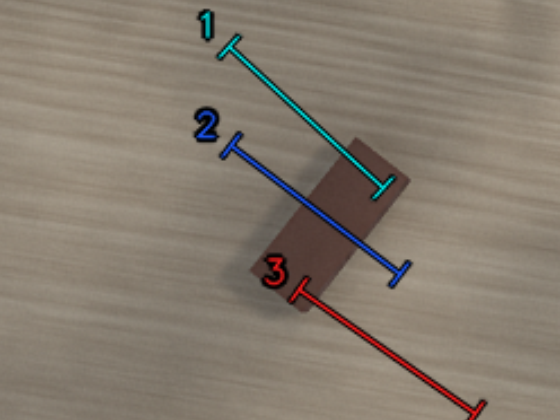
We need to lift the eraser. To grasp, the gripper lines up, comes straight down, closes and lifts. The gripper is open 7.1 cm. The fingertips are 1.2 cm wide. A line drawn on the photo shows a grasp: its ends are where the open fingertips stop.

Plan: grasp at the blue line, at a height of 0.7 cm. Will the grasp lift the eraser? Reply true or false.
true
